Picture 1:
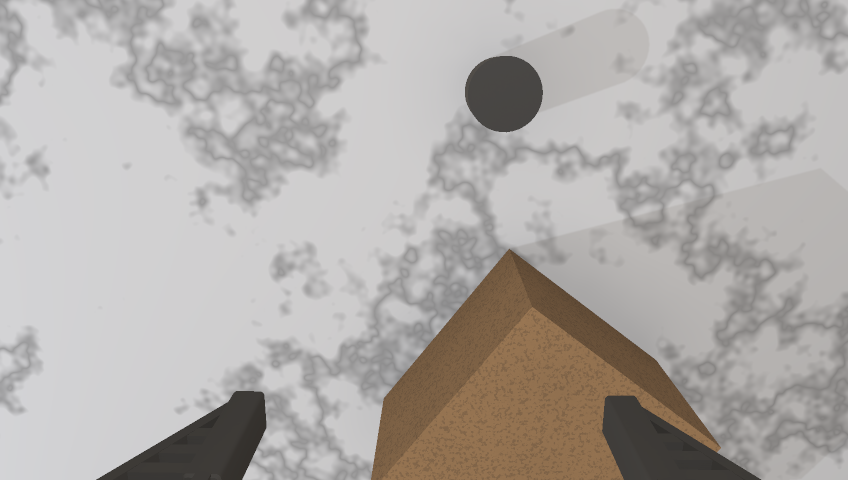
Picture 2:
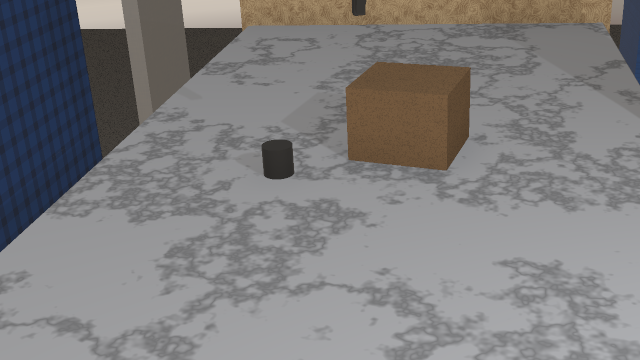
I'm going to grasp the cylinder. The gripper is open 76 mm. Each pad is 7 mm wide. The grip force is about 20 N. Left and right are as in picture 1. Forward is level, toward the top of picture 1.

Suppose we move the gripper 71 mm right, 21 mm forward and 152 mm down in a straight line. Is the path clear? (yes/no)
yes
